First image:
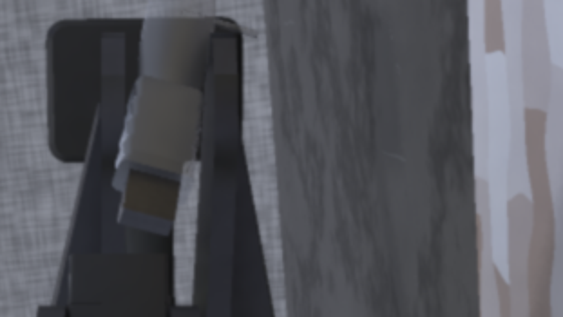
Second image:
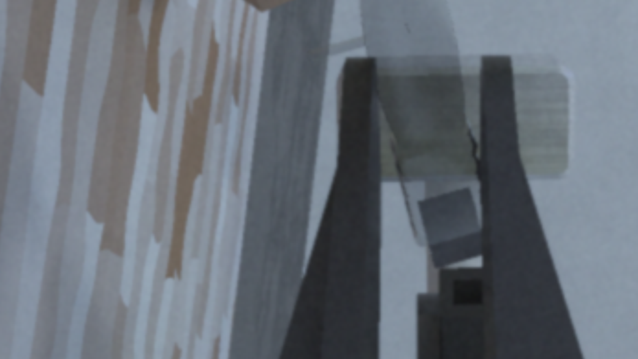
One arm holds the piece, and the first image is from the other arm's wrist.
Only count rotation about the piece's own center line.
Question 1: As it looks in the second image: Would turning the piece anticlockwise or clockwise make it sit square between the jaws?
clockwise

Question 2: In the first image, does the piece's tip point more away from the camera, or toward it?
toward
